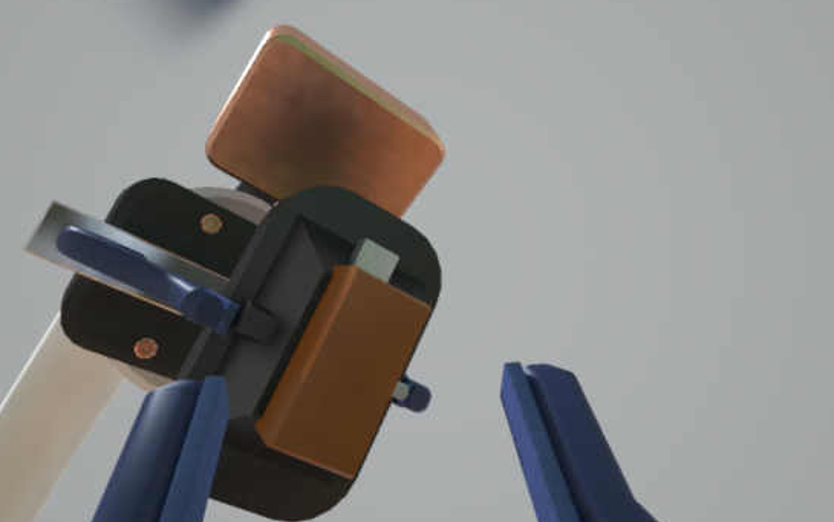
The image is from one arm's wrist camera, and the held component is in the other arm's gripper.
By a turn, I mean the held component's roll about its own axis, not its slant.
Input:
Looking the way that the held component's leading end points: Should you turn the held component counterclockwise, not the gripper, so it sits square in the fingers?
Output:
no
